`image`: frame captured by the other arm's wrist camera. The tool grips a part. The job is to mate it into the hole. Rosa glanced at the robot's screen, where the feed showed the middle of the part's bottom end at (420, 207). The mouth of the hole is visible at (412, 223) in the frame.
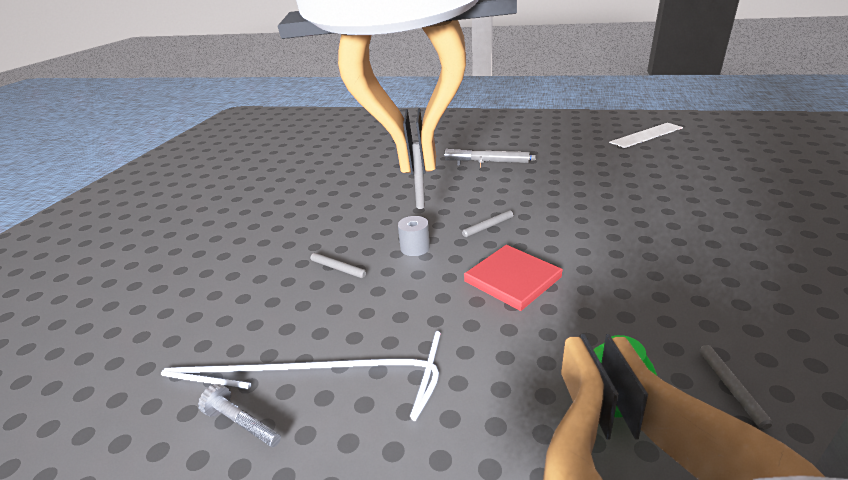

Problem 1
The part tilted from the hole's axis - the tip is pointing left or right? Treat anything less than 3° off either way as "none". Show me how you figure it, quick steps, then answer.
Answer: Tip at (420, 207)
30 mm back along its center line: (417, 157)
If it were straight, that would be at (416, 158)
The difference has a component of 1.3 px right
At about 1.89 px/mm, that's 1.3 / 1.89 = 0.7 mm
Its back end leans asin(0.7 / 30) = 1° that way, so its tip points left
Answer: none

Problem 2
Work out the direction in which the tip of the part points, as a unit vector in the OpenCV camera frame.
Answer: [0.04, 0.85, 0.53]

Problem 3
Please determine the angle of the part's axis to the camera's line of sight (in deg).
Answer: 62°

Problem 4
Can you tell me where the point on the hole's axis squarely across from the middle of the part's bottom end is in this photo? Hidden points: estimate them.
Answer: (411, 209)

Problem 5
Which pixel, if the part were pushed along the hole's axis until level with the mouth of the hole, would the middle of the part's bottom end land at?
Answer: (421, 221)
